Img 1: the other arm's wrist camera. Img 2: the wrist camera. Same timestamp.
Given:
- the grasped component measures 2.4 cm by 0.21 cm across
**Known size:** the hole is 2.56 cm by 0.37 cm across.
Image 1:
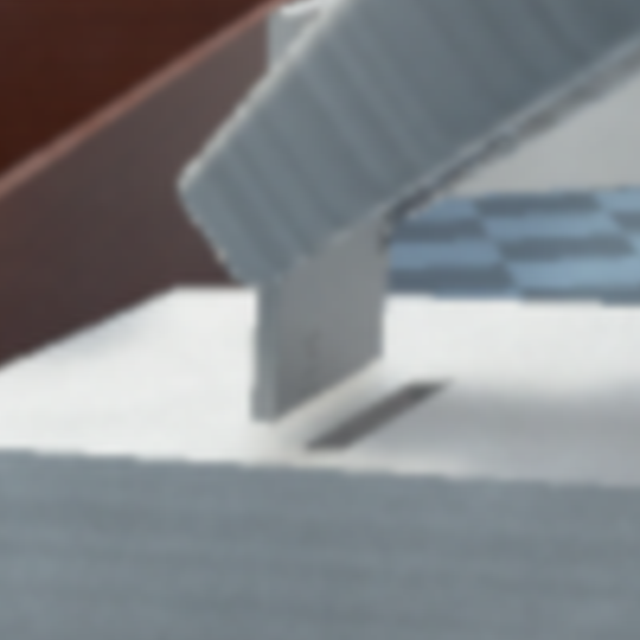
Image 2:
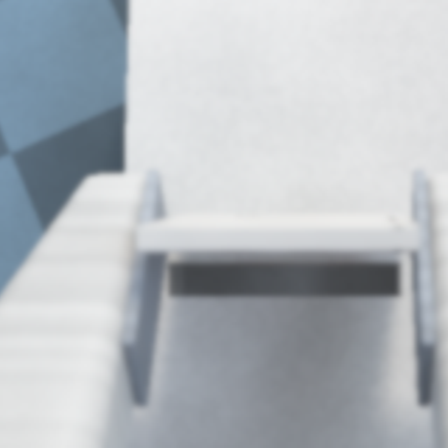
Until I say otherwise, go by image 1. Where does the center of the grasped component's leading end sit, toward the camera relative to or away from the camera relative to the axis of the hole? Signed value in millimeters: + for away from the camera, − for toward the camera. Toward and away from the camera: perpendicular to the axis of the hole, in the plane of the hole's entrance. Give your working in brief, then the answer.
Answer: Leading end at [318, 390], hole at [379, 414]
Gap along the axis ≈ 1.4 mm
Pushed straight in, it lands at [318, 407]
Its miss has a component of 9.2 px away from the camera
Scale that way ≈ 2.72 px/mm
Offset = 9.2 / 2.72 = 3.4 mm
Answer: +3.4
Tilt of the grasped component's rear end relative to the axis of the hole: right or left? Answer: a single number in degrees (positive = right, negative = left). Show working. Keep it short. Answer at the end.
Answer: Leading end at [318, 390]
10 mm back along its center line: [325, 271]
If it were straight, that would be at [314, 270]
The difference has a component of 11.4 px right
At about 12.17 px/mm, that's 11.4 / 12.17 = 0.9 mm
Its rear end leans asin(0.9 / 10) = 5° that way, so its leading end points left
Answer: +5
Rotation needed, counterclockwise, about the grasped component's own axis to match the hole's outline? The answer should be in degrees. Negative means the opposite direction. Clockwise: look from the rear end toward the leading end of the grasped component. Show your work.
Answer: Across its leading end, its midline runs from [306, 388] to [330, 392]
Matched to the hole, that would run from [306, 388] to [330, 392]
So it's rolled about 0°
Answer: 0
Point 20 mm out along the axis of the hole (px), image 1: [372, 167]
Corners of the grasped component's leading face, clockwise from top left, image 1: [249, 421], [359, 358], [382, 361], [273, 425]
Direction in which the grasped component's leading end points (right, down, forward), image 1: [-0.05, 0.91, 0.42]
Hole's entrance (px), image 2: [284, 278]
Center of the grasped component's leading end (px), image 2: [295, 224]
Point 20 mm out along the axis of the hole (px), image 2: [273, 274]
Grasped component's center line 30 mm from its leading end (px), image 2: [279, 237]
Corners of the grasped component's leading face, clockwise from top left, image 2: [186, 214], [405, 214], [405, 233], [186, 233]
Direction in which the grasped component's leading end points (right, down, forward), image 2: [0.00, 0.06, 1.00]
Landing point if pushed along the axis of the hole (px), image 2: [296, 225]
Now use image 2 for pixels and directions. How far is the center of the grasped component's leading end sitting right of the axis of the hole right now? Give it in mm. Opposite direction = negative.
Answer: +1.2
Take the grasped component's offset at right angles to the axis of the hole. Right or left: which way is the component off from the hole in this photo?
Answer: It's off to the right.
